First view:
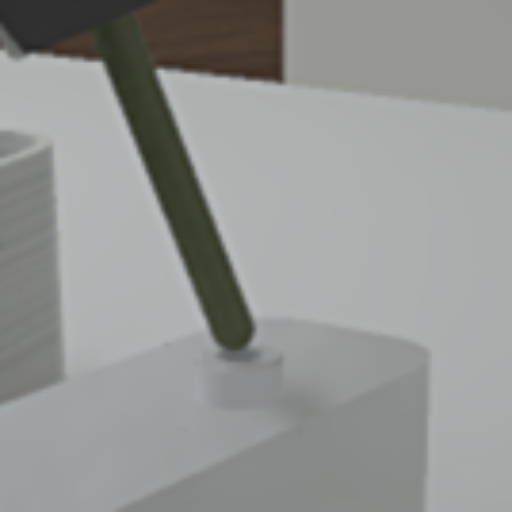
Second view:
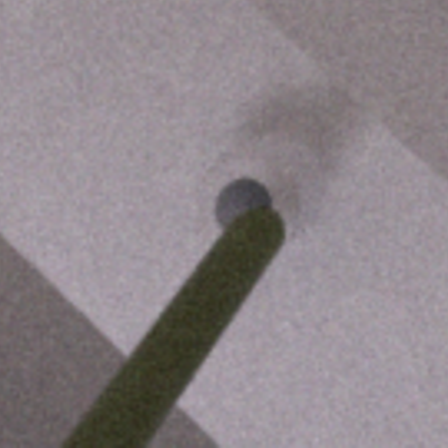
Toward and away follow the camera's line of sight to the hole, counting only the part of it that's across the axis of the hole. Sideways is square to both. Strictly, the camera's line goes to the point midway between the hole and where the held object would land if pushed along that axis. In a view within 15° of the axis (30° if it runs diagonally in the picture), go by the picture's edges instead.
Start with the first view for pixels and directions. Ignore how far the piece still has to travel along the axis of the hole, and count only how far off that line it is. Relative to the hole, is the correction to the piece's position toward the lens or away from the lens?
Away from the lens
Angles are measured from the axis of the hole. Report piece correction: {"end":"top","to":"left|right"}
{"end":"top","to":"right"}
